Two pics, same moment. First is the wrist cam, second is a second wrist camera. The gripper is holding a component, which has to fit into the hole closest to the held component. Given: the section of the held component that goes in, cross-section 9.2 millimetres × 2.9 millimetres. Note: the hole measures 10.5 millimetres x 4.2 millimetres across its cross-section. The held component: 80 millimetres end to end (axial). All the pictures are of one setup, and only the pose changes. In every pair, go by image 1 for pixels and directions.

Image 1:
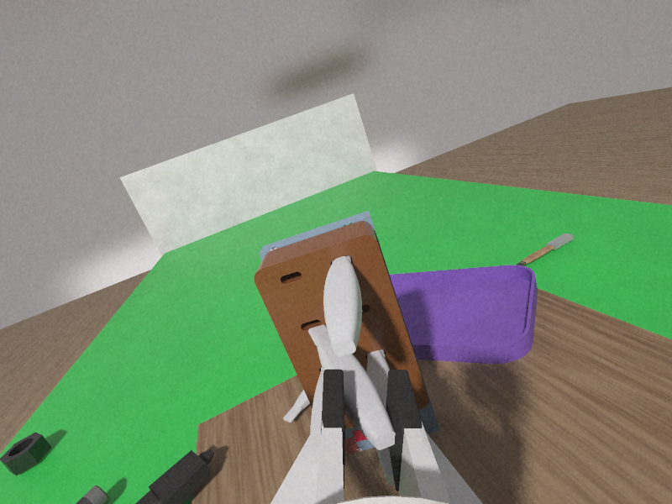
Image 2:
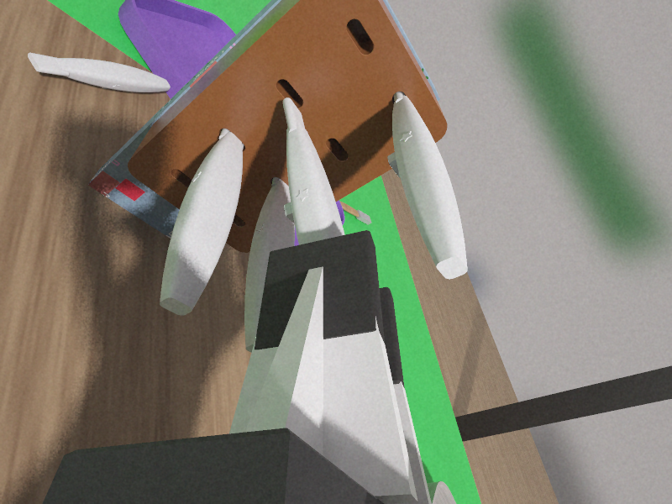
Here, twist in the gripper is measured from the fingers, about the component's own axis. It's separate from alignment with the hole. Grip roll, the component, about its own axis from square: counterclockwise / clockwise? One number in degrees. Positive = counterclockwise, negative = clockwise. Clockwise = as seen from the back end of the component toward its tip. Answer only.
10

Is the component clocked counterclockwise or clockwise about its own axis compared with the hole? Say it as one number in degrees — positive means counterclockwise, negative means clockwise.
-11

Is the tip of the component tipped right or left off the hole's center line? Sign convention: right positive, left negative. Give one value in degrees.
-16

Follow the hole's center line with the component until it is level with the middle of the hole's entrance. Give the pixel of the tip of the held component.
[317, 326]

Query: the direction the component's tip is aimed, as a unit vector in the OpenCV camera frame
[-0.29, -0.21, 0.93]

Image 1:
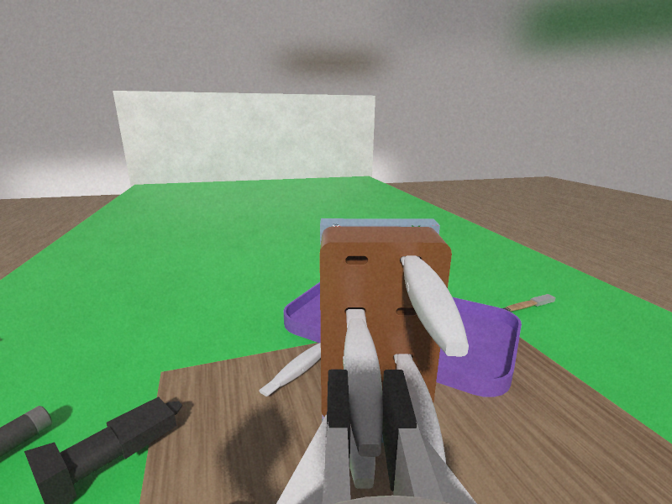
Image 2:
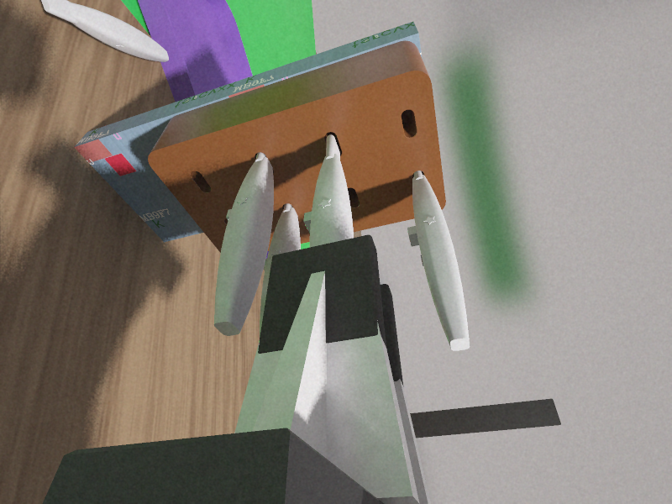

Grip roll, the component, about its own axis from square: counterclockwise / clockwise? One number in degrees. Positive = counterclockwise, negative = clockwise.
0

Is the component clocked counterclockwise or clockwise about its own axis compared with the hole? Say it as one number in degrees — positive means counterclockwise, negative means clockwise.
0

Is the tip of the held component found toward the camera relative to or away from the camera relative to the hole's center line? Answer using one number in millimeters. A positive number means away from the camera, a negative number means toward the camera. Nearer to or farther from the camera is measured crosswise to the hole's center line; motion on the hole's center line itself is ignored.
0.0

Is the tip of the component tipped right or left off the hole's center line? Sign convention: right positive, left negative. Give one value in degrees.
0

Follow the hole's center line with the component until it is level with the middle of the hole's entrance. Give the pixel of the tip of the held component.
[355, 311]

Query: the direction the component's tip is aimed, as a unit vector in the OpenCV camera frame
[0.00, -0.35, 0.94]

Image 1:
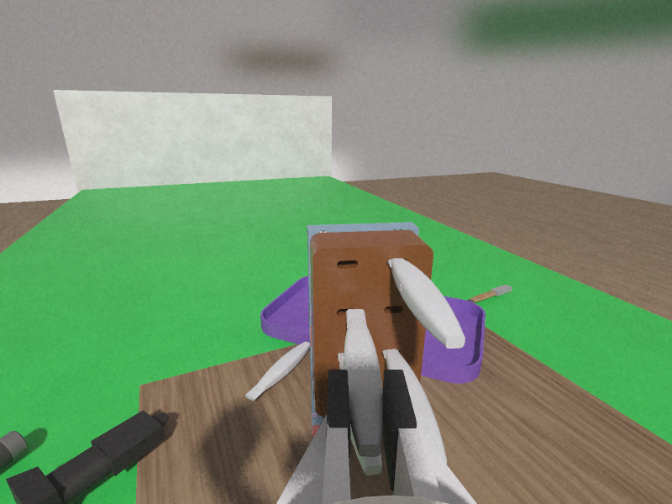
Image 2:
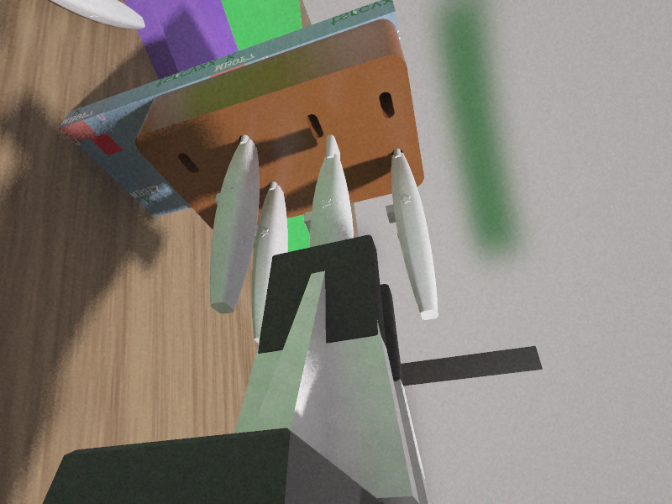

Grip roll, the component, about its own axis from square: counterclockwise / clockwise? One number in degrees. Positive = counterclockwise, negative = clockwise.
0

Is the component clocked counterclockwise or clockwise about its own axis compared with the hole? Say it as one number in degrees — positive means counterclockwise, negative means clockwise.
0

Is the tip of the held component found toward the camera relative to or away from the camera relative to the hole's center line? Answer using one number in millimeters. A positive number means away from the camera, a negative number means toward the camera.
-5.1

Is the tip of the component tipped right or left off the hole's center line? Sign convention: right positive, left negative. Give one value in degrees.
7

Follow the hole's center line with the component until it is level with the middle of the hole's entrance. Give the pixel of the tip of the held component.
[352, 302]

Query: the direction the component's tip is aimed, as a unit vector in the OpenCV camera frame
[0.00, -0.35, 0.94]
